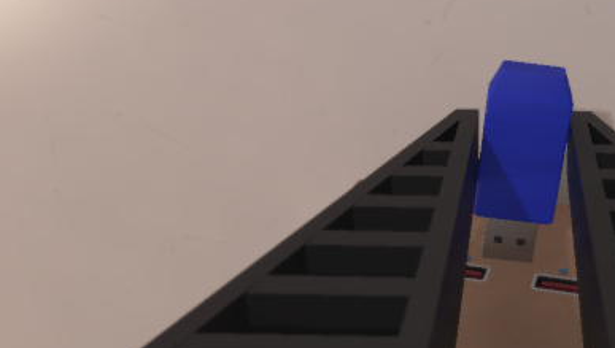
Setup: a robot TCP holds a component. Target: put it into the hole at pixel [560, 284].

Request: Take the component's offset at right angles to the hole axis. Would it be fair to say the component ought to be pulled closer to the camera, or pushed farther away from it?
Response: pushed
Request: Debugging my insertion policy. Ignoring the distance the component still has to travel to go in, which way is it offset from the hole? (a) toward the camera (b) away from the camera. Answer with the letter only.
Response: a
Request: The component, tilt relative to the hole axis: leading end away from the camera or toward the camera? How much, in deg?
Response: away, 1.4 degrees
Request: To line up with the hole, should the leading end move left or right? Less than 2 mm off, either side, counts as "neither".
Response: right
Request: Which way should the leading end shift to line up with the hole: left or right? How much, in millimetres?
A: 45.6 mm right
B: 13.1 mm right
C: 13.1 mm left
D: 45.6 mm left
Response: B
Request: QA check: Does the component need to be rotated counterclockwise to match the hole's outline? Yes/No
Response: No
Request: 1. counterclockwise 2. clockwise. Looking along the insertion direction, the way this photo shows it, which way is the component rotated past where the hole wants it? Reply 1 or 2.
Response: 1
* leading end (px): (506, 255)
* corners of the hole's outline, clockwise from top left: (537, 275), (586, 282), (584, 294), (533, 287)
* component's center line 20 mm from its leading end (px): (517, 182)
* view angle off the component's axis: 53.0 degrees
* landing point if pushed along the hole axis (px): (506, 293)
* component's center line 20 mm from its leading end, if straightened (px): (507, 180)
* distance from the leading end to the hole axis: 13.7 mm
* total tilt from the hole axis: 6.8 degrees
